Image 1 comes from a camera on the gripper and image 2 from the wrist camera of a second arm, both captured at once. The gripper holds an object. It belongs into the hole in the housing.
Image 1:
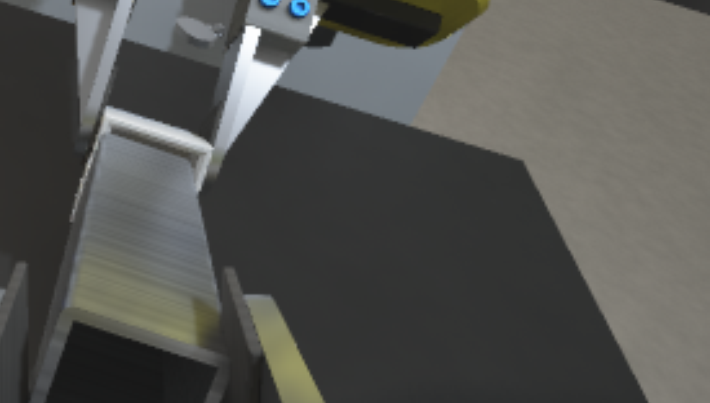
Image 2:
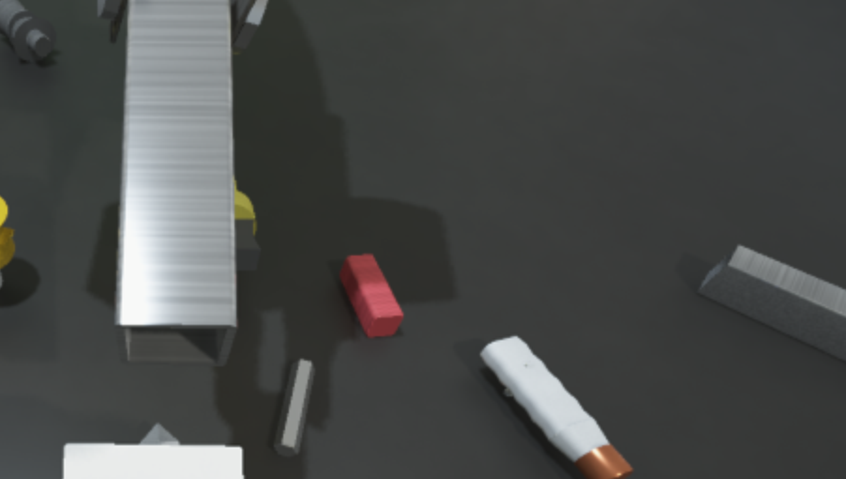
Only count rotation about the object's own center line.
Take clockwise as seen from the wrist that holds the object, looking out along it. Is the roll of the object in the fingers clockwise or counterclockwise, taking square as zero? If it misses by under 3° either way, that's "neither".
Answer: clockwise
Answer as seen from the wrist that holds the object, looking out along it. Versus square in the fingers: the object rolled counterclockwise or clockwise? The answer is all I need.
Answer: clockwise
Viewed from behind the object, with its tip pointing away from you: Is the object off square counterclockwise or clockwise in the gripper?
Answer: clockwise
